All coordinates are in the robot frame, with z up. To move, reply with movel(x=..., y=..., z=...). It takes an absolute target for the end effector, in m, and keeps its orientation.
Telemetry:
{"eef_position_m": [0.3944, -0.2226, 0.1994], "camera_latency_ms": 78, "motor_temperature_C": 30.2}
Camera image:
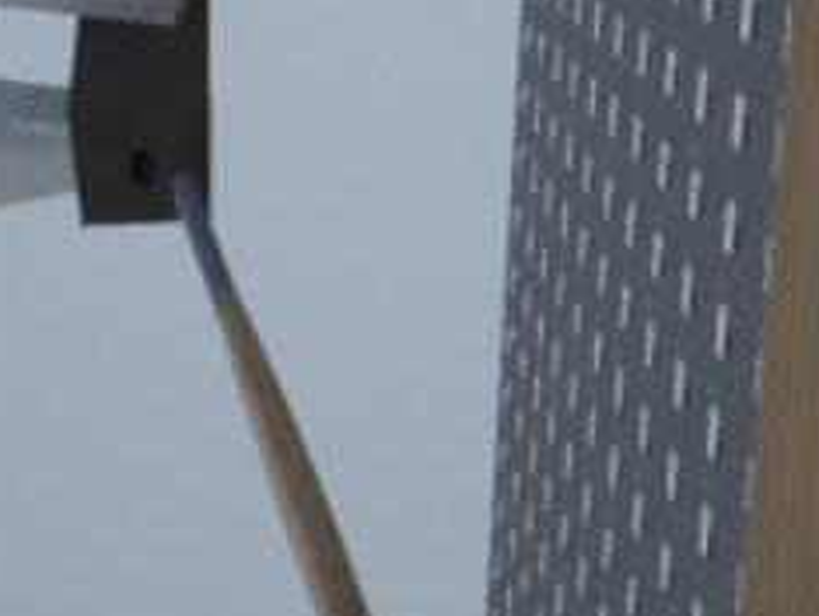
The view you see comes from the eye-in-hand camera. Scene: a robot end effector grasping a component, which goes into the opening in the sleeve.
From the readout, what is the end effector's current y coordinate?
-0.2226

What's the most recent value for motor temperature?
30.2 C
